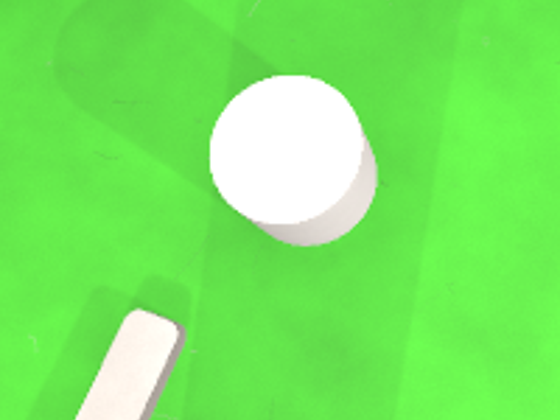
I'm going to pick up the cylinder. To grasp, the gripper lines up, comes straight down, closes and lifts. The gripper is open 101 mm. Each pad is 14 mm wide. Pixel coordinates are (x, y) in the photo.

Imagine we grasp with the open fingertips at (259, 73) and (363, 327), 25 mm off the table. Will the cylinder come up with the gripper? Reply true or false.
true
